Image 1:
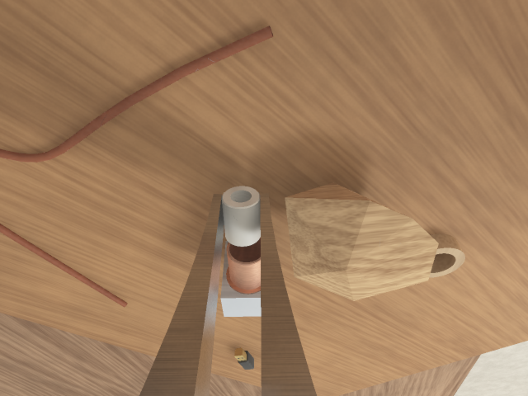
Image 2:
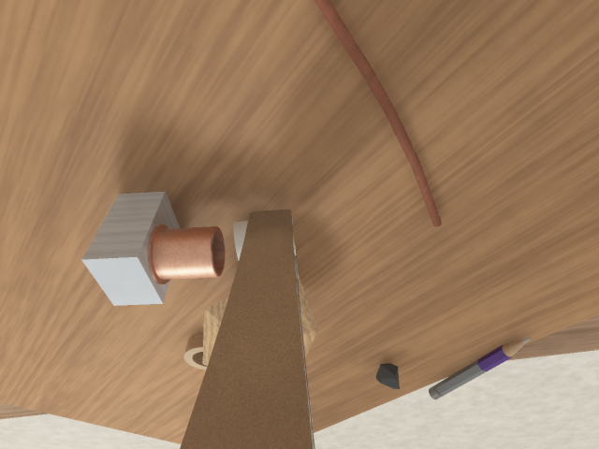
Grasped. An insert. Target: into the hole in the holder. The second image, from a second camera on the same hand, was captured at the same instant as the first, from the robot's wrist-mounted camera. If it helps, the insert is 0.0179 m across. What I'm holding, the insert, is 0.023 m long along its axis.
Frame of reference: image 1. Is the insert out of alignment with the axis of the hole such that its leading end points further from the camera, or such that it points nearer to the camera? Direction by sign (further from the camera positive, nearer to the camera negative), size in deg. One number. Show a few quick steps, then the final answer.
If it were straight, the insert would be seen about 40° from end-on
It's seen about 48° from end-on
Its rear end leans 48 - 40 = 8° further from the camera, so its leading end points nearer to the camera
Answer: -8
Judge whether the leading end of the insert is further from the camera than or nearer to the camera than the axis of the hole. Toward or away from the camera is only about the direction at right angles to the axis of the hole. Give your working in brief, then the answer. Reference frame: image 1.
Image 1: leading end at (243, 234), hole at (247, 247)
Image 2: leading end at (237, 243), hole at (218, 251)
Let g be the gap along the axis, d the offset away from image 1's camera, and s the offset to the right in image 1
s ≈ -1.5 mm
In image 1 it looks 6.8 mm out along the axis: 0.61 g + 0.79 d + 0.01 s = 6.8
In image 2 it looks 7.8 mm out along the axis: 0.96 g + 0.17 d + 0.21 s = 7.8
Solving: g = 8.0 mm, d = 2.4 mm
Answer: further
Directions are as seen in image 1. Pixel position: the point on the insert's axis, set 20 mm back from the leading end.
(241, 201)
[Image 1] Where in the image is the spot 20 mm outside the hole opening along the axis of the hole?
(245, 221)
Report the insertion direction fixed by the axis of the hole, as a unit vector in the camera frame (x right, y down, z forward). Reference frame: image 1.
[0.00, 0.72, 0.70]
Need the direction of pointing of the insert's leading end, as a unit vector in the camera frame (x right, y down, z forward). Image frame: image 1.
[0.01, 0.81, 0.58]
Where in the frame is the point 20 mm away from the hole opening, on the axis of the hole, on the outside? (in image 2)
(266, 249)
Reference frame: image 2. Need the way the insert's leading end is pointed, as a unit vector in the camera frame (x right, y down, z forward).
[-0.99, 0.15, -0.05]
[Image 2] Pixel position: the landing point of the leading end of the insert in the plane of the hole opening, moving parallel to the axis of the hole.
(218, 244)
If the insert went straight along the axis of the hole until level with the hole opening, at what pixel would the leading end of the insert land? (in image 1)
(243, 243)
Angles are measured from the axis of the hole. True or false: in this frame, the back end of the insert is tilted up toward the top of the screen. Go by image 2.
True
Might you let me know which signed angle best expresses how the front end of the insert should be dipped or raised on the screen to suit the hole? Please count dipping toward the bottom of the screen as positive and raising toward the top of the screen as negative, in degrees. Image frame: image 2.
-6°
